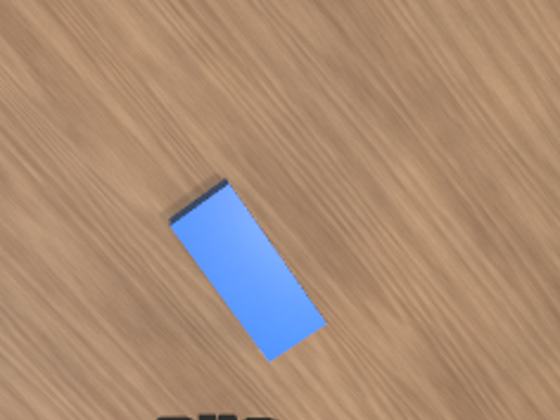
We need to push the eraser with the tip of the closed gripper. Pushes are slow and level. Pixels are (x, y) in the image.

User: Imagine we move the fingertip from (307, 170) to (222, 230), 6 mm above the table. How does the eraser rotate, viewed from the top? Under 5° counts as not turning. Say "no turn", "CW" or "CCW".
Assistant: CCW
